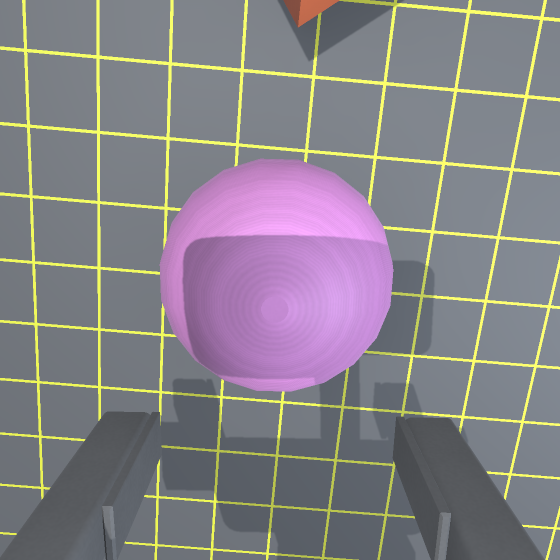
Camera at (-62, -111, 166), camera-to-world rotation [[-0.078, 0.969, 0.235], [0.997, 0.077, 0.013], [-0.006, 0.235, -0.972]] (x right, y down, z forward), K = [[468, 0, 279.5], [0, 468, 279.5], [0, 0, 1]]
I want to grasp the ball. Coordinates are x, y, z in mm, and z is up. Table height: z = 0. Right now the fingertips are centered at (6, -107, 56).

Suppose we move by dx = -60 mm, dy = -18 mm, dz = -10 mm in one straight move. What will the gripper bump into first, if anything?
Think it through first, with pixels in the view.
Path of the gripper's tip: (277, 434) to (225, 194)
Height above the table: 56 mm to 46 mm
After 27 mm, a finger hits the ball at (377, 317).
Answer: The ball
